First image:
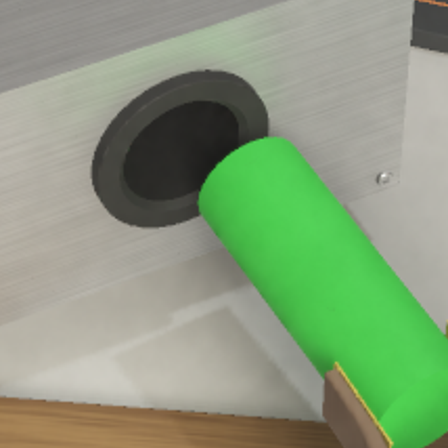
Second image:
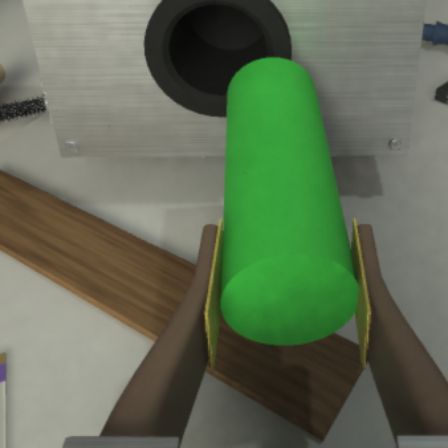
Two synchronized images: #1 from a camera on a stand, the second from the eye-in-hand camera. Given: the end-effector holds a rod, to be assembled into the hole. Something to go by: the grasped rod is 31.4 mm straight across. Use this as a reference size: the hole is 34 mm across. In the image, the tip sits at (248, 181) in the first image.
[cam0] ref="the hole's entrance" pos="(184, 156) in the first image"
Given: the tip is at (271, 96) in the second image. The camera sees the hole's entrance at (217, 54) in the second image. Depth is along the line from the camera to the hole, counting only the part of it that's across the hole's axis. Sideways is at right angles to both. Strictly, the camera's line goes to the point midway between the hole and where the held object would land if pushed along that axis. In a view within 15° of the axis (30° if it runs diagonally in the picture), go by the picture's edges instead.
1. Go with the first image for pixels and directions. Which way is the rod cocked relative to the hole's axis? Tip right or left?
left
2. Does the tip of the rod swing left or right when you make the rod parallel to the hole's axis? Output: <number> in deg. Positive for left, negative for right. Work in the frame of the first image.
-2
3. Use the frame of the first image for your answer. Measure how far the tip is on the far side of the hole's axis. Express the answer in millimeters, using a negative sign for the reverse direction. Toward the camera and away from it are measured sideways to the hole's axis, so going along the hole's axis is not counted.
+21.9
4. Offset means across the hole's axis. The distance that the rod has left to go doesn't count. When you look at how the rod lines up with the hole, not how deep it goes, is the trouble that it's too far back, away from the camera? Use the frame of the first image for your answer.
Yes
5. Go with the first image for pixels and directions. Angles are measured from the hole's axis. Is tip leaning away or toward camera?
toward
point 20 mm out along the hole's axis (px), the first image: (218, 204)
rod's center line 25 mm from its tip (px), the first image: (296, 243)
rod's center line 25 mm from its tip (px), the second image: (275, 138)
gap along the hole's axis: 1.7 mm
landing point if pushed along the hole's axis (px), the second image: (272, 94)
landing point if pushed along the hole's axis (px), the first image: (245, 177)
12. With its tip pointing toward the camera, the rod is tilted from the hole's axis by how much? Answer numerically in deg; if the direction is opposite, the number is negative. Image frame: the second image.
+3
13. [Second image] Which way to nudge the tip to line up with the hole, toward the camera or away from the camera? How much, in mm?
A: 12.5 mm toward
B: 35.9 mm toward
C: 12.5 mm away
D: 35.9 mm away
A
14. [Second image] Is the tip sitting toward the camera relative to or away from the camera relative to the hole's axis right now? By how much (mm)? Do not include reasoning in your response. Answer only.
away, 12.5 mm
